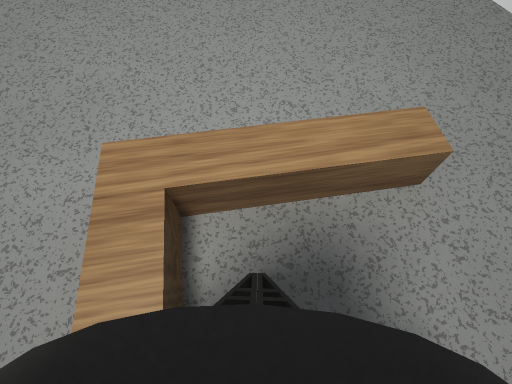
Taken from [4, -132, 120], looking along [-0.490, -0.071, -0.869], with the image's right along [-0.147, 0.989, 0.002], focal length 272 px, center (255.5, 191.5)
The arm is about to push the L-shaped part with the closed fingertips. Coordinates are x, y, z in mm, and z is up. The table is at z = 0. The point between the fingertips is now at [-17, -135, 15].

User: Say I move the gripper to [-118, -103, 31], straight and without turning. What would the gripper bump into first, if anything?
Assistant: The L-shaped part
